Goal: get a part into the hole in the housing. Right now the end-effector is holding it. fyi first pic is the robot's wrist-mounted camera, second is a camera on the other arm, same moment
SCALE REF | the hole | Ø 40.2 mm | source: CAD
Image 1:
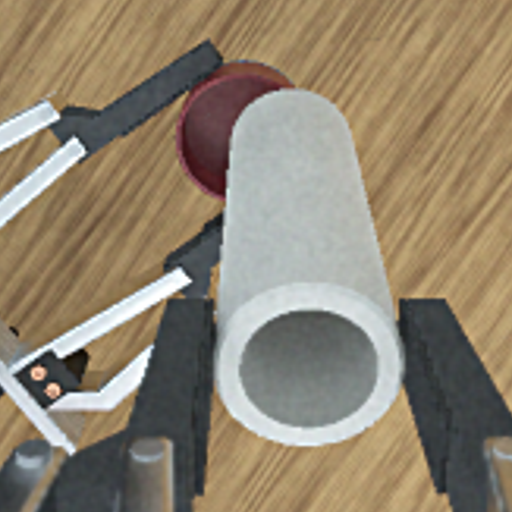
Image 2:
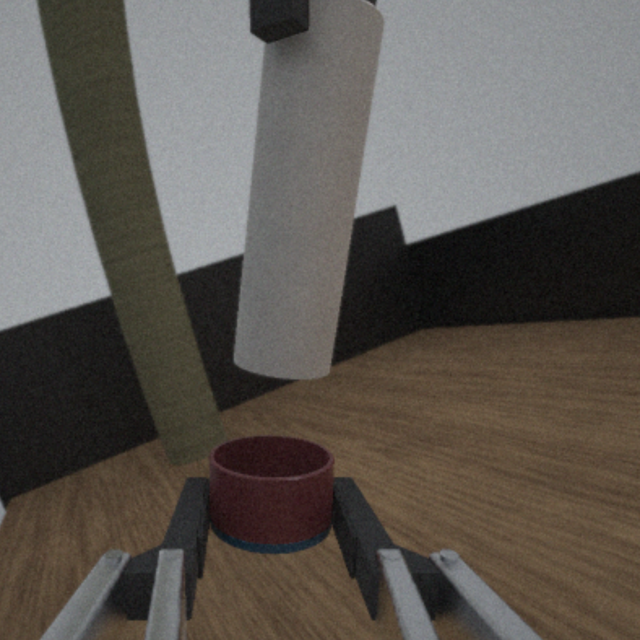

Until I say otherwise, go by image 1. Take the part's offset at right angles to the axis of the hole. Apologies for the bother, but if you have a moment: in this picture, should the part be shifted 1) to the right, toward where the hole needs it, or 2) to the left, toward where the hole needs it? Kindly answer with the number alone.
2
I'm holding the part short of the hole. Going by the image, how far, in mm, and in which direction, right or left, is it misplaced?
14.5 mm, right
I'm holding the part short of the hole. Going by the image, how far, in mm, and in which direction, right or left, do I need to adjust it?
14.5 mm, left
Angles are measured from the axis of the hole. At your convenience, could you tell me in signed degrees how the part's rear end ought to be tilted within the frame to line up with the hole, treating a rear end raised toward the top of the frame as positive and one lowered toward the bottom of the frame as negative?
+7°
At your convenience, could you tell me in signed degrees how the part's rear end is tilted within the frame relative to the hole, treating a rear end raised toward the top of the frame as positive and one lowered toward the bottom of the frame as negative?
-7°
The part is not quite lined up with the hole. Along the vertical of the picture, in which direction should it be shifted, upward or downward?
Downward
